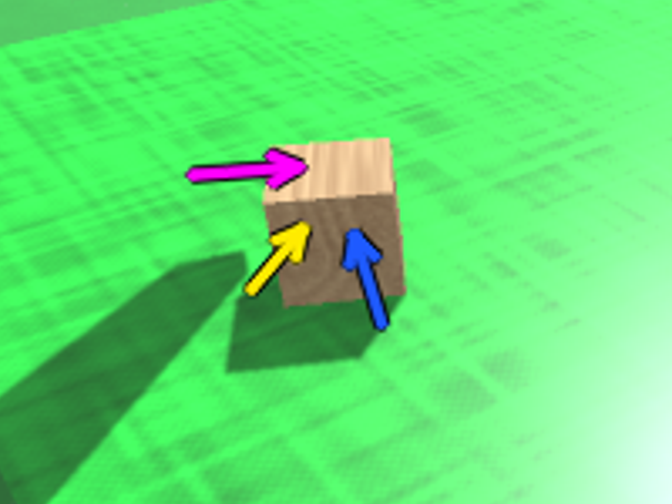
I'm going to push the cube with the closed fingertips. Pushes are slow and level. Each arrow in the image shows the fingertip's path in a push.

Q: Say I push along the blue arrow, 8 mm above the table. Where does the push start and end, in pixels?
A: From (382, 324) to (354, 235)

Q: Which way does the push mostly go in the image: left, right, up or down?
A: up

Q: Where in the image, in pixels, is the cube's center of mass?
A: (338, 220)

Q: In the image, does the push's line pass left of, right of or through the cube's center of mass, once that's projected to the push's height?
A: Right of it

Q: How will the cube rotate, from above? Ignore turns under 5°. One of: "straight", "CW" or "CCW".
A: CCW
